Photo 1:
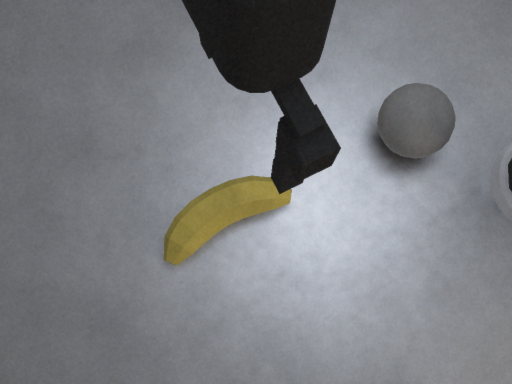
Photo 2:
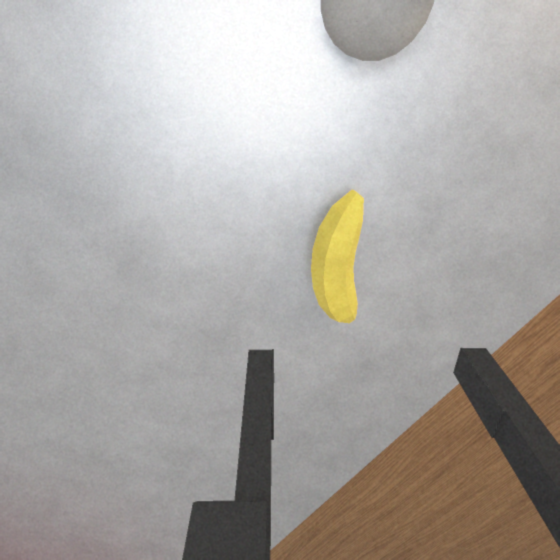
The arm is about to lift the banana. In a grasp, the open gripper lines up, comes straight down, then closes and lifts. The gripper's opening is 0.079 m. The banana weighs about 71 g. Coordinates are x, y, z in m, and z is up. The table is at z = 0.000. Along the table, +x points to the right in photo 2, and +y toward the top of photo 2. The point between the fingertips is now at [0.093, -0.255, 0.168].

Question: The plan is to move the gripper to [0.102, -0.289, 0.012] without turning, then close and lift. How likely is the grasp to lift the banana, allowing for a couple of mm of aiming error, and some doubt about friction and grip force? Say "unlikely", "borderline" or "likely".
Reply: likely
